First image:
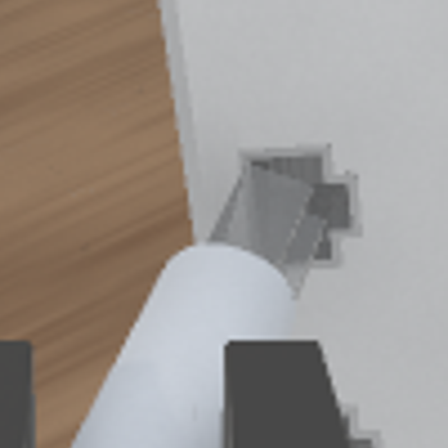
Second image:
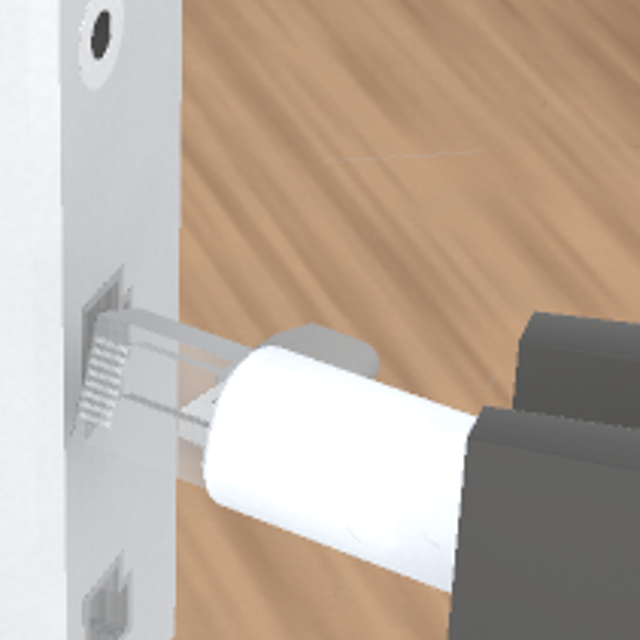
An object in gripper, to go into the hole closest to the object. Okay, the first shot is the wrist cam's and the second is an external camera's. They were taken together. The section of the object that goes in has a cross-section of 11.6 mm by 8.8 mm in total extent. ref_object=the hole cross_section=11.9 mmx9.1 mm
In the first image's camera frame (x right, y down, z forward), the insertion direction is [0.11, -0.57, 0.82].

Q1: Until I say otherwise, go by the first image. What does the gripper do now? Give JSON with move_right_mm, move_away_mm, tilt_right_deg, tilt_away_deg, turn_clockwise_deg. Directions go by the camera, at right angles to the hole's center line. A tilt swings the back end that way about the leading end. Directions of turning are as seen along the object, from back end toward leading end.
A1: {"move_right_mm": 2.3, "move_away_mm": -0.7, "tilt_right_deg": 11, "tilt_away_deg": -3, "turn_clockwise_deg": -20}
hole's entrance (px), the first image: (291, 209)
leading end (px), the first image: (266, 220)
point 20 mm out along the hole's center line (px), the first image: (281, 326)
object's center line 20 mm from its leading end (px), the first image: (211, 339)
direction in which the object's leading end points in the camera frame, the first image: [0.30, -0.57, 0.76]
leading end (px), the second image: (102, 371)
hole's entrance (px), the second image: (102, 353)
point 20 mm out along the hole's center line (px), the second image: (309, 400)
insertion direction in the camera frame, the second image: [-0.93, -0.23, 0.28]
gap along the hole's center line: 1.1 mm
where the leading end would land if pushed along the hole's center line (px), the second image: (91, 368)
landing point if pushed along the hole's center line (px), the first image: (267, 214)
